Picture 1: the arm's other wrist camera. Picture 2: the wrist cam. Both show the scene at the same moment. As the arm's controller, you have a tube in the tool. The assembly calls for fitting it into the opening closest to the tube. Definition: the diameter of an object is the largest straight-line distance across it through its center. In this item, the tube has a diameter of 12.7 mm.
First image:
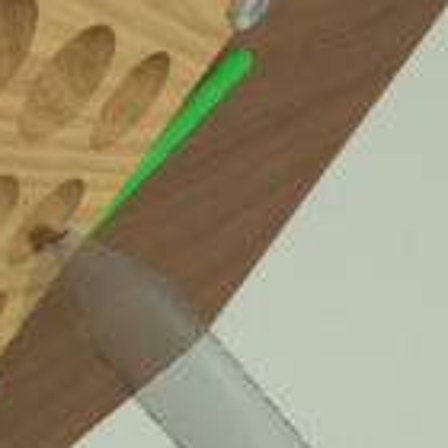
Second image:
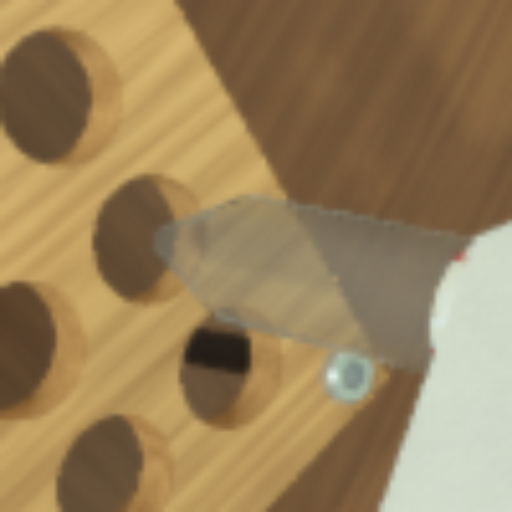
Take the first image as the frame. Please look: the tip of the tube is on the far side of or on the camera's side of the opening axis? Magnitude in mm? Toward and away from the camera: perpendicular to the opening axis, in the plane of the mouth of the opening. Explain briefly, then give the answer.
The first image: tip at (60, 236), opening at (45, 223)
The second image: tip at (165, 241), opening at (152, 240)
Let g be the gap along the axis, d the offset away from the first image's camera, and s the offset downward in the first image
s ≈ 0.0 mm
In the first image it looks 2.3 mm out along the axis: 0.95 g + 0.3 d = 2.3
In the second image it looks 1.4 mm out along the axis: 0.55 g + 0.75 d + 0.36 s = 1.4
Solving: g = 2.4 mm, d = 0.1 mm
So: Far side, 0.1 mm

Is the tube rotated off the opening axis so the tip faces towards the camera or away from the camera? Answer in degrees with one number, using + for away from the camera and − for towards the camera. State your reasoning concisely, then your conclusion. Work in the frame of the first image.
If it were straight, the tube would be seen about 74° from end-on
It's seen about 79° from end-on
Its tail end leans 79 - 74 = 5° away from the camera, so its tip points towards the camera
So: -5

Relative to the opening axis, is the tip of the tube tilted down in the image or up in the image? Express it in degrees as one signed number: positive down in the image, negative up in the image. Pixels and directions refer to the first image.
-7
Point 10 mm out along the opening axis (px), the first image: (109, 280)
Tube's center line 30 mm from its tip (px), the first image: (226, 426)
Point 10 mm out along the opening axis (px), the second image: (209, 246)
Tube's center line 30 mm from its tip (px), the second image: (387, 292)
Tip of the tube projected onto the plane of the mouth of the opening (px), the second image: (152, 239)
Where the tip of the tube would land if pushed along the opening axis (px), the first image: (45, 223)
